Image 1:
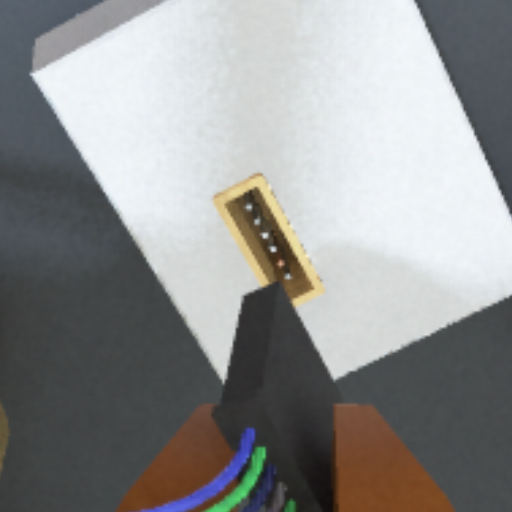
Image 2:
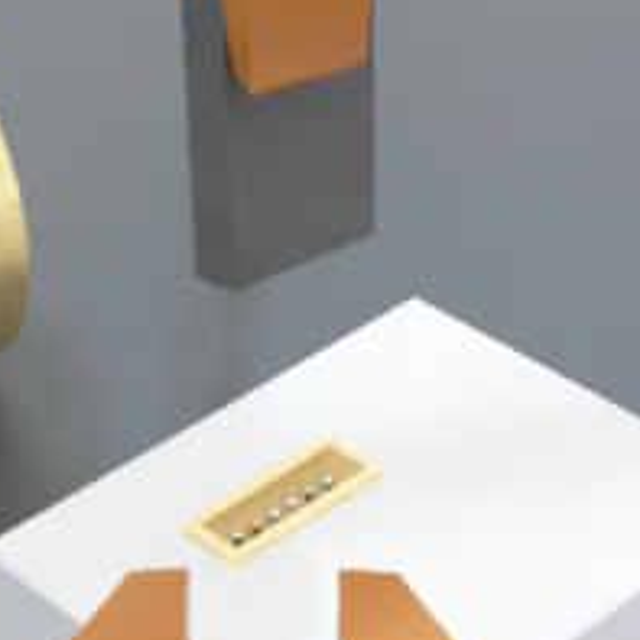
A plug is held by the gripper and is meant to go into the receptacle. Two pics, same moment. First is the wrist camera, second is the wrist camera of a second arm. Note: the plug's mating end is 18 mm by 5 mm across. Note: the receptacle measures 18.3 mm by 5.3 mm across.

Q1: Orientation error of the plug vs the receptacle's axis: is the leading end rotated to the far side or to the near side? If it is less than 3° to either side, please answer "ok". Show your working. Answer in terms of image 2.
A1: If it were straight, the plug would be seen about 57° from end-on
It's seen about 68° from end-on
Its tail end leans 68 - 57 = 11° to the far side, so its leading end points to the near side
Final answer: near side
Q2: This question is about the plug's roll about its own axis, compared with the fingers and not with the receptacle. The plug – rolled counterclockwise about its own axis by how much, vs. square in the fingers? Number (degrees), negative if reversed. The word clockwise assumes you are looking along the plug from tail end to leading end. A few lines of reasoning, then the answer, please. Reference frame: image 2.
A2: Across its leading end, its midline runs from [214, 286] to [355, 228]
Square in the fingers, that would run from [191, 272] to [380, 242]
So it's rolled about 26° counterclockwise
Final answer: +26
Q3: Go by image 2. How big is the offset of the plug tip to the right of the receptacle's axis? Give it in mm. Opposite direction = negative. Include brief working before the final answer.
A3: Leading end at [287, 257], receptacle at [284, 495]
Gap along the axis ≈ 27.8 mm
Pushed straight in, it lands at [283, 495]
Its miss has a component of 0.6 px left
Scale that way ≈ 10.15 px/mm
Offset = 0.6 / 10.15 = 0.1 mm
Final answer: -0.1
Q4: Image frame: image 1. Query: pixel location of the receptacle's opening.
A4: [270, 247]
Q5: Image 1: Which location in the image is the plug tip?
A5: [294, 345]
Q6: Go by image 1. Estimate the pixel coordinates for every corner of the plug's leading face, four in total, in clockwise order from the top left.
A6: [243, 294], [280, 278], [343, 395], [307, 409]
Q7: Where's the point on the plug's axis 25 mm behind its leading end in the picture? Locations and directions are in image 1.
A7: [279, 455]
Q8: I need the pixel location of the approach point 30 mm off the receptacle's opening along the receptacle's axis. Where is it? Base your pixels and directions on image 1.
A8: [295, 354]
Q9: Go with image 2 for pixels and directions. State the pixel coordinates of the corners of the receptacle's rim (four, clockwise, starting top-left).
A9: [198, 524], [329, 444], [367, 467], [236, 549]
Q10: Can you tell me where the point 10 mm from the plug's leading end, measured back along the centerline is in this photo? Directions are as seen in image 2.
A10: [284, 151]
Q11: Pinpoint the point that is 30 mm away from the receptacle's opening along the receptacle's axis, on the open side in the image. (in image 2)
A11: [288, 236]
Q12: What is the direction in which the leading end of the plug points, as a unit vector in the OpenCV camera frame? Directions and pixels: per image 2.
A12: [0.05, 0.86, 0.50]
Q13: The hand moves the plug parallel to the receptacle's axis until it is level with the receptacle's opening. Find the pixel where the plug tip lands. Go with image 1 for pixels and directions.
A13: [270, 247]
